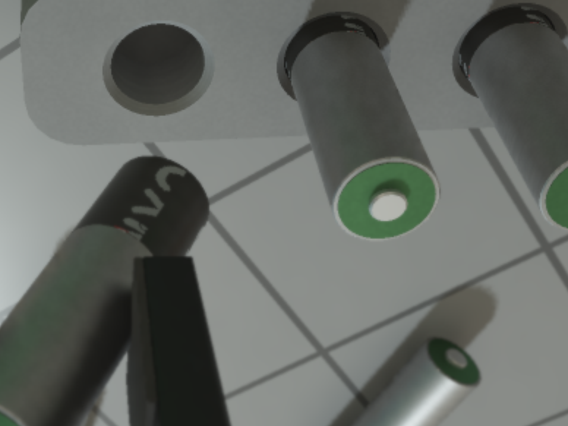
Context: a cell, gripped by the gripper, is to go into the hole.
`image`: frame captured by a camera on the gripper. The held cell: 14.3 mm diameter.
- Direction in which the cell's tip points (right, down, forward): [0.45, -0.55, 0.71]
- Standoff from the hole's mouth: 29.7 mm
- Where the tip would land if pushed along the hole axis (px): (147, 83)
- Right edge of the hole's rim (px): (205, 62)
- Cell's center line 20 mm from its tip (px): (103, 283)
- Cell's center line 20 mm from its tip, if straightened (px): (174, 295)
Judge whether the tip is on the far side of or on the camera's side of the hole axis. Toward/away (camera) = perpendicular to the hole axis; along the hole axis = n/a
Far side
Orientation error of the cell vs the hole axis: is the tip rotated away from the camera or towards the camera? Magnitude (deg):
6° away
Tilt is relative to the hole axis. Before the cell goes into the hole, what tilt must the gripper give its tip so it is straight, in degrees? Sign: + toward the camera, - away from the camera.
+6°
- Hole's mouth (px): (158, 69)
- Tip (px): (162, 197)
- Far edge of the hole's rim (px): (163, 108)
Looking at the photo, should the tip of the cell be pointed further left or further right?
It should be pointed further left.
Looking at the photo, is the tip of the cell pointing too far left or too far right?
It's pointing too far right.
